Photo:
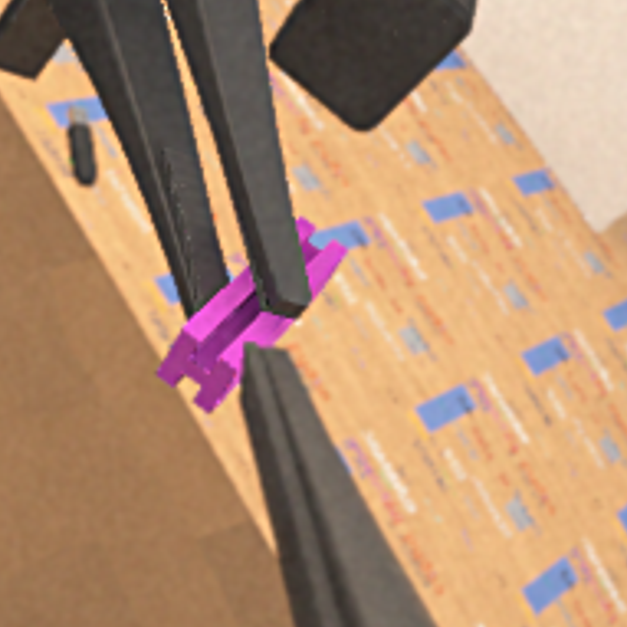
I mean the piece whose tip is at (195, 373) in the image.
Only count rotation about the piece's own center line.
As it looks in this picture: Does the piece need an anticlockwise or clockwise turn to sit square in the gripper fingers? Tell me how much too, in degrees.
clockwise, 13 degrees
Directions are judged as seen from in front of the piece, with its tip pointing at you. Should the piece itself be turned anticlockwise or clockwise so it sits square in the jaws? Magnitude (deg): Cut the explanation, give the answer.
clockwise, 13 degrees
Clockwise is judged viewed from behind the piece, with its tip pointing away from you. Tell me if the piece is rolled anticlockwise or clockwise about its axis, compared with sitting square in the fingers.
clockwise
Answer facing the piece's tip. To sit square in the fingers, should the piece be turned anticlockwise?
no
